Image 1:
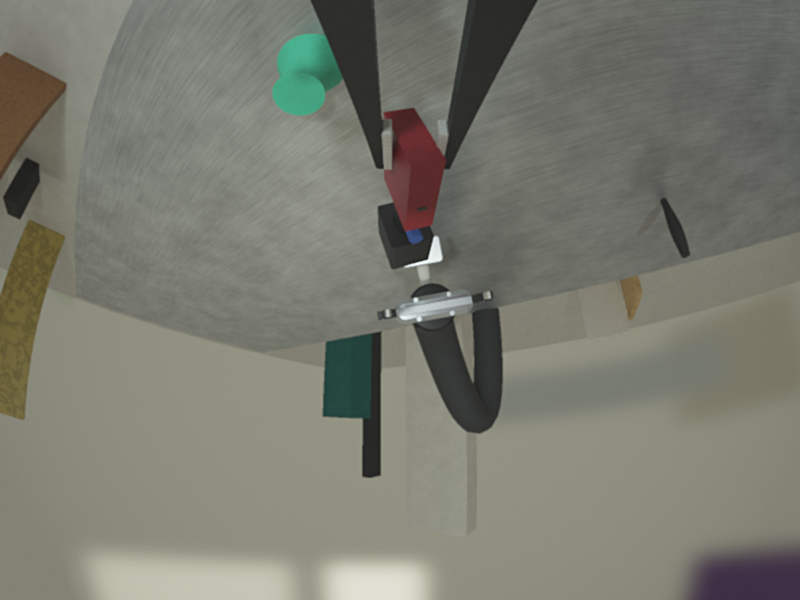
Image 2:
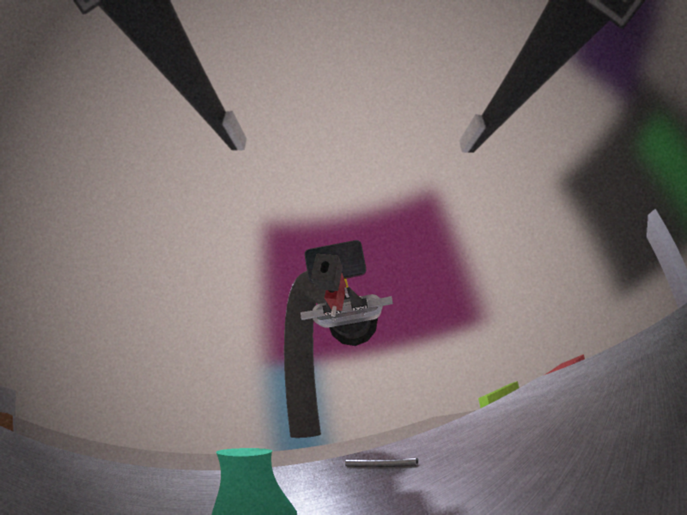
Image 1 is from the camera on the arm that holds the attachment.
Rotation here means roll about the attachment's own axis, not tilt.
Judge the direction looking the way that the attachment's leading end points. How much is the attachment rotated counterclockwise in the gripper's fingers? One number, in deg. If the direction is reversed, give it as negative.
18
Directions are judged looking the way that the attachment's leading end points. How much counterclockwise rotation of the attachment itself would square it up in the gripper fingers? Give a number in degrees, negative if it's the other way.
-18
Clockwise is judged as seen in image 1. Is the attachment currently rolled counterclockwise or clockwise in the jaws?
counterclockwise
